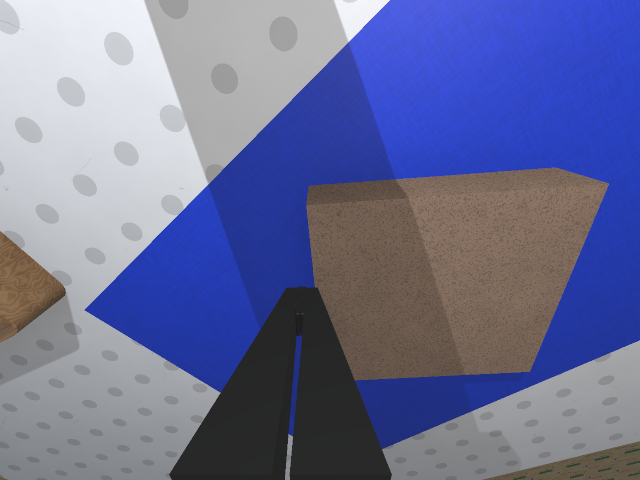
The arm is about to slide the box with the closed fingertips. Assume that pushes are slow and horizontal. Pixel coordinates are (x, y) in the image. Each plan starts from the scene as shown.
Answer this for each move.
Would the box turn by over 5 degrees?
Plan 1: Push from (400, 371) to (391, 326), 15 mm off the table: Yes
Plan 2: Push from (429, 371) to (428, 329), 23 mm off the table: No
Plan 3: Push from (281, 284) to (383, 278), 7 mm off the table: No
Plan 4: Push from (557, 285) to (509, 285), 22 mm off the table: No
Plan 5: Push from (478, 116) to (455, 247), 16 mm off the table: Yes
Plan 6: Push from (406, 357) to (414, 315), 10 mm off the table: No
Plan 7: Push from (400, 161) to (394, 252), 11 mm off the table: Yes
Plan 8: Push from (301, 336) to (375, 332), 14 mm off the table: Yes
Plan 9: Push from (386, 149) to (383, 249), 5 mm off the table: Yes
